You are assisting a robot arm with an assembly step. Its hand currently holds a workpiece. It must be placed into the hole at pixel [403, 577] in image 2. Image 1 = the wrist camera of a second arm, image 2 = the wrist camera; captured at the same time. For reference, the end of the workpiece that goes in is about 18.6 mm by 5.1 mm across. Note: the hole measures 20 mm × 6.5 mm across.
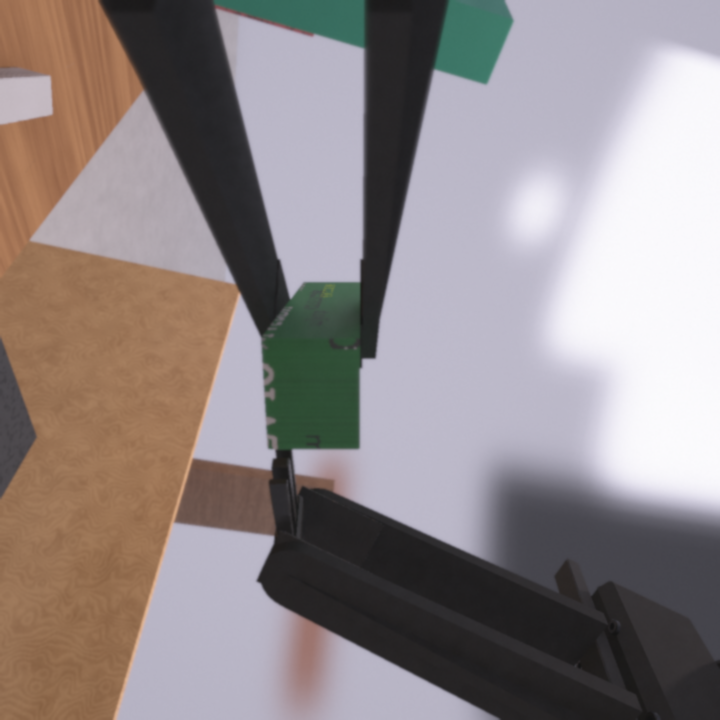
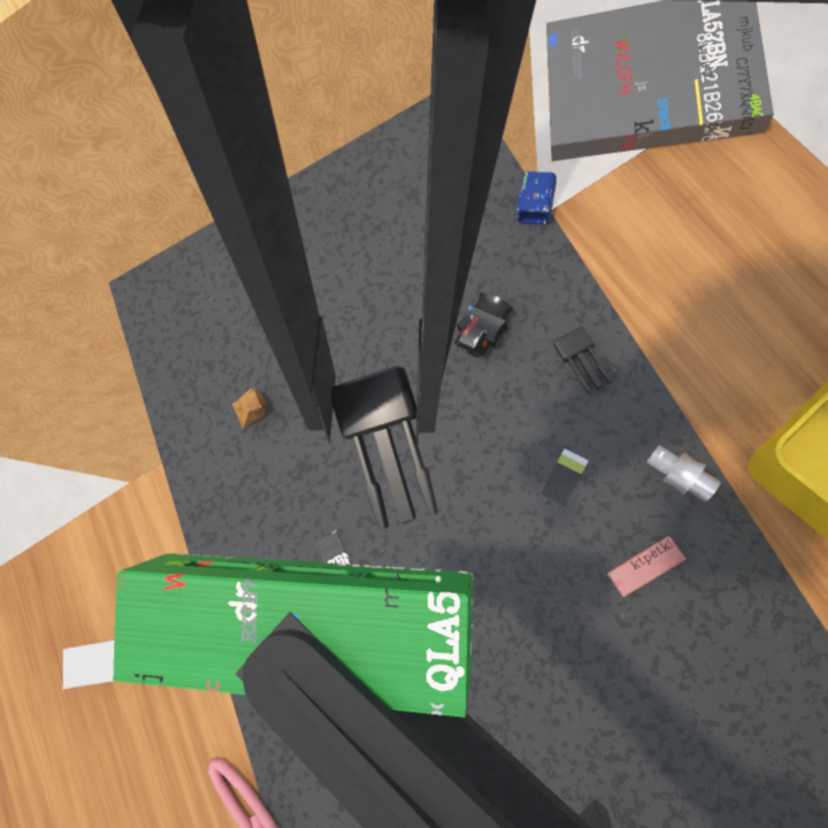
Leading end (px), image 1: (280, 461)
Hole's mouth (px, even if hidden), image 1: (316, 421)
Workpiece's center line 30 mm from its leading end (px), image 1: (288, 526)
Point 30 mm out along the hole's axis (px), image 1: (319, 514)
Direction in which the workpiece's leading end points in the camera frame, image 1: [0.00, -0.82, -0.58]
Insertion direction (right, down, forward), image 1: [0.00, -0.96, -0.29]
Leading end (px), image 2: (409, 521)
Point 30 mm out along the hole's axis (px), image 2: (406, 462)
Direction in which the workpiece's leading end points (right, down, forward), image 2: [0.29, 0.95, -0.07]
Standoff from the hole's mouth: 12.8 mm
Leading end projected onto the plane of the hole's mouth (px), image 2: (408, 567)
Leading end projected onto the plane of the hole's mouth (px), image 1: (278, 420)
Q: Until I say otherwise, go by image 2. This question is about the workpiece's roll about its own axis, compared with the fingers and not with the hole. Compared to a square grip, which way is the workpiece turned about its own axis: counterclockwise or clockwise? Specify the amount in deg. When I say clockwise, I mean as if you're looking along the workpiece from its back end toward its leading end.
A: Clockwise, 11°
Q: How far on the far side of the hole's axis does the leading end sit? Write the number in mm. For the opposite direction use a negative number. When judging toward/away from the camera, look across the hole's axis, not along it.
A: 10.8
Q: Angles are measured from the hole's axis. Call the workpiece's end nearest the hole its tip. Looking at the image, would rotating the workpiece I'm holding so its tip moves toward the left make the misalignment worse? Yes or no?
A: No
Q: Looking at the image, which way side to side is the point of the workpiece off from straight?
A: Right
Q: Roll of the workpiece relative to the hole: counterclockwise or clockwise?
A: Clockwise
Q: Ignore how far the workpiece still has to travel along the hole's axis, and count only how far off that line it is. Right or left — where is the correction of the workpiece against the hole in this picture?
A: Left
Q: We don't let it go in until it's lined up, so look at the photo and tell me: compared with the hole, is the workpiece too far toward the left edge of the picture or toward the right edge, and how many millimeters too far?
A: Toward the right edge, 1.1 mm
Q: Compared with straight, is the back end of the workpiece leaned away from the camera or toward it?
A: Away from the camera
